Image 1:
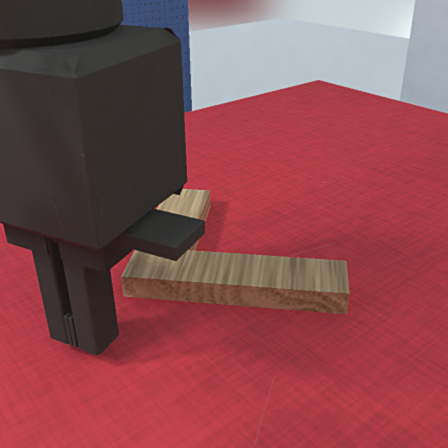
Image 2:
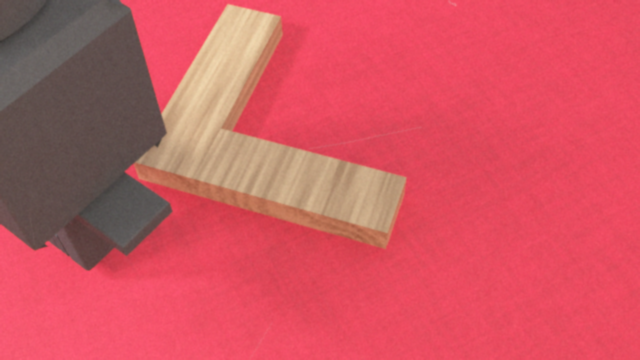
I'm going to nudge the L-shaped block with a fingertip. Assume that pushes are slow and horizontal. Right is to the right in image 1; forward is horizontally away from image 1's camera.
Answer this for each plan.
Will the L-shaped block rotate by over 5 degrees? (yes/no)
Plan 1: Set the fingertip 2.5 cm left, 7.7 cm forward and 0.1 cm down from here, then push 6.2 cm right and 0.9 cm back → no
